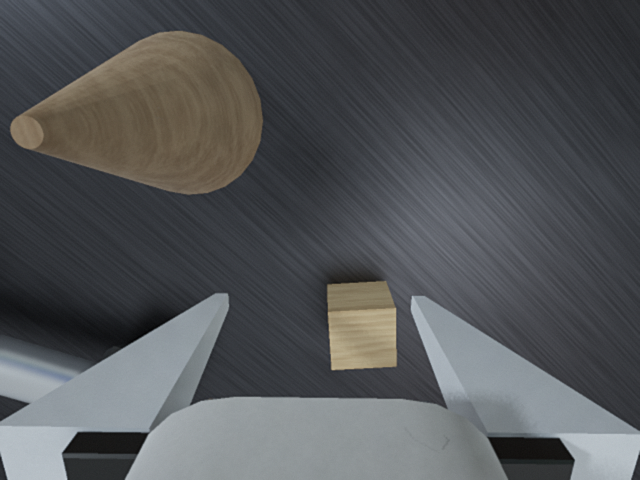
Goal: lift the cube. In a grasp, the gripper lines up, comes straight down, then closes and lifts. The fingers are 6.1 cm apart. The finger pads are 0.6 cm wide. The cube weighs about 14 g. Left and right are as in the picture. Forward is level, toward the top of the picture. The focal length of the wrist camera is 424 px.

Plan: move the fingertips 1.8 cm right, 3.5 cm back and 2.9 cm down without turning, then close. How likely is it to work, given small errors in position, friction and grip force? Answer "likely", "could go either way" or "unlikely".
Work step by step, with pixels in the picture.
Open fingertips: (291, 345) and (435, 347)
Their height above the table: 3.2 cm
Way in: clear.
Between the pads: nothing. They close 0.4 cm short of it.
Answer: unlikely
